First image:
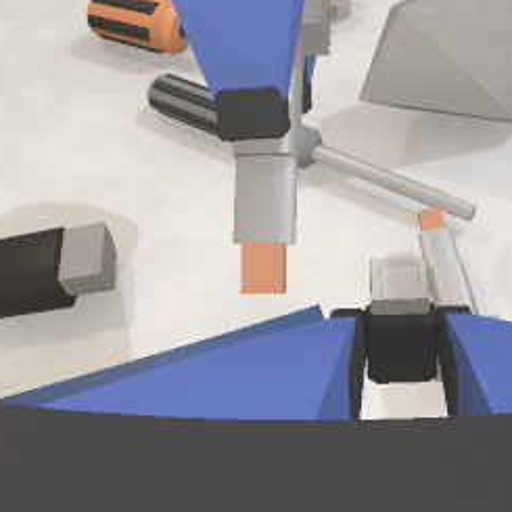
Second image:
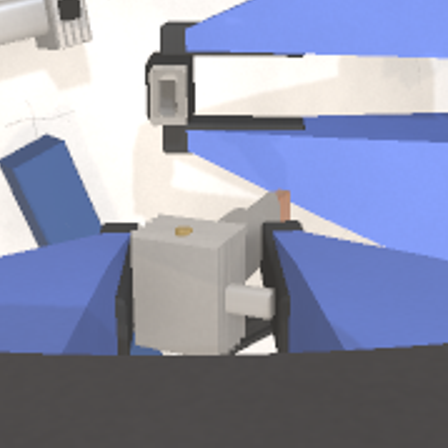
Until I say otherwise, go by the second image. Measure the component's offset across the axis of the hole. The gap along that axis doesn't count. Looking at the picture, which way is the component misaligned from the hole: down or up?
Down
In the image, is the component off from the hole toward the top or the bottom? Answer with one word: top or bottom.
bottom
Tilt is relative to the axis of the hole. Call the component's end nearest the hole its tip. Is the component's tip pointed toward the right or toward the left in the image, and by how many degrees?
Toward the right, 24°
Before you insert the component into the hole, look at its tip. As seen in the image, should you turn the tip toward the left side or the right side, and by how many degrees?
The left side, 24 degrees
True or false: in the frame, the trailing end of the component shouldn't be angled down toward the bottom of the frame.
False
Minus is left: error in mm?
22.6 mm
